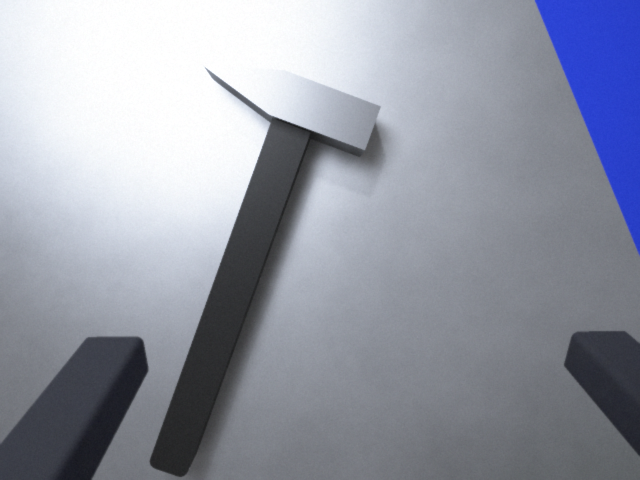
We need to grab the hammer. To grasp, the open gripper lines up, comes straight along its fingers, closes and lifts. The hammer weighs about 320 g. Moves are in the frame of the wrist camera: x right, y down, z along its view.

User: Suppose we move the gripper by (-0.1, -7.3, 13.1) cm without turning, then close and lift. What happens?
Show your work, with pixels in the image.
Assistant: Open fingertips: (246, 144) and (419, 143)
Their height above the table: 0.9 cm
Way in: clear.
The fingers overlap it by 1.4 cm from their tips.
Width at the pads: 5.2 cm
Once gripped, the pads press on it about 15° from head-on.
Weight: about 320 g
Center of mass: (295, 132)
The pads can hold that.
Answer: It's held firmly, and lifts cleanly.
